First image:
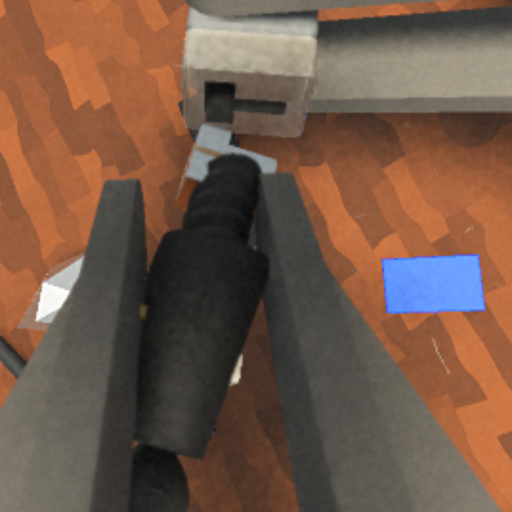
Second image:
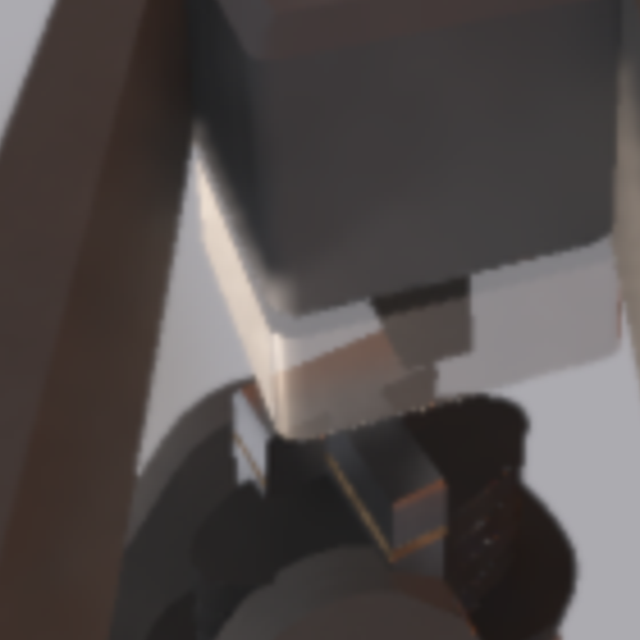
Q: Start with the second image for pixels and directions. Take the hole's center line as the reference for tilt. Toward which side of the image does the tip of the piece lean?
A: Right

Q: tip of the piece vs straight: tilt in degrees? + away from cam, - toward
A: -8°

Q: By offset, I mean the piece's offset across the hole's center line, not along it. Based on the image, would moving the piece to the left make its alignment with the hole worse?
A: Yes

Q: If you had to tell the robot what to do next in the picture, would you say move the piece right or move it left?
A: I'd say move it right.

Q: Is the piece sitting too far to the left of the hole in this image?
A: Yes
